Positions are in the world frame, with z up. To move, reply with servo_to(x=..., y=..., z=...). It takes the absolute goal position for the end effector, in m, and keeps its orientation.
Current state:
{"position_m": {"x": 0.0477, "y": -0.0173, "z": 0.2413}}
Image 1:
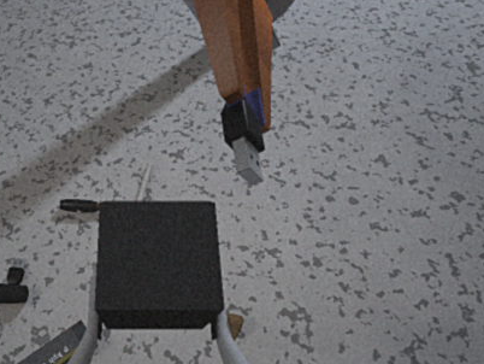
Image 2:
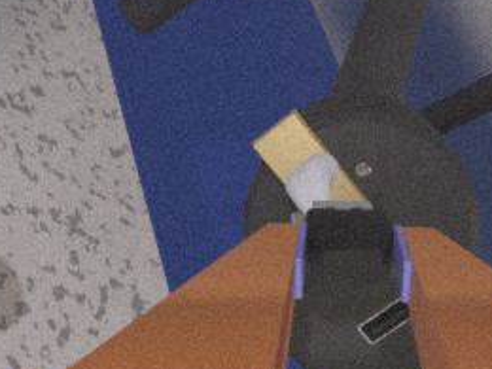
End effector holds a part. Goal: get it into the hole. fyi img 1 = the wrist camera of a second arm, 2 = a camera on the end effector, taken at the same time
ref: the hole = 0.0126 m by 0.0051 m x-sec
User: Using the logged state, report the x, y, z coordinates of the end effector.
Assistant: {"x": 0.0477, "y": -0.0173, "z": 0.2413}
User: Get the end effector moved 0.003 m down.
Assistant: servo_to(x=0.0477, y=-0.0173, z=0.2383)
